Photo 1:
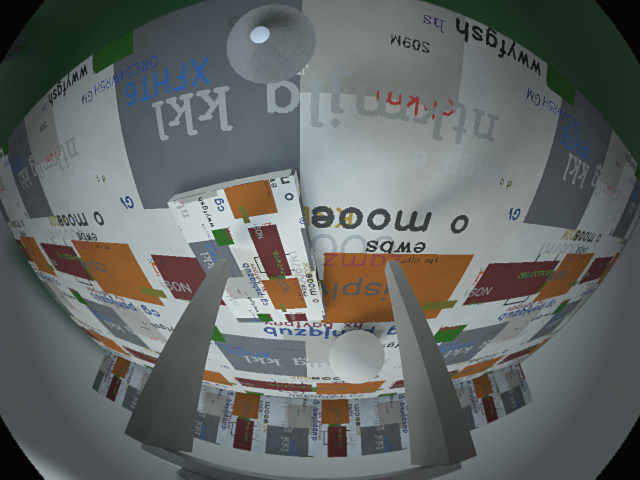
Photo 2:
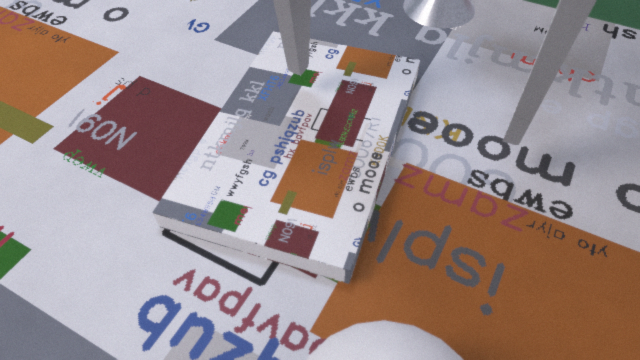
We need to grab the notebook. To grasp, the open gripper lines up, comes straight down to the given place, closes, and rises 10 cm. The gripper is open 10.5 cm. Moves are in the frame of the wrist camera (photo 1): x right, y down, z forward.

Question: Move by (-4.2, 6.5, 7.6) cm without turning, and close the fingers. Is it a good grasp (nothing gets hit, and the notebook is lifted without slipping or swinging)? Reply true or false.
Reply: false

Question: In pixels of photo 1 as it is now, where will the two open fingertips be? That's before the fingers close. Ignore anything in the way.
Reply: (223, 314) and (320, 320)

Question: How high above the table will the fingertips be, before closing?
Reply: 0.7 cm
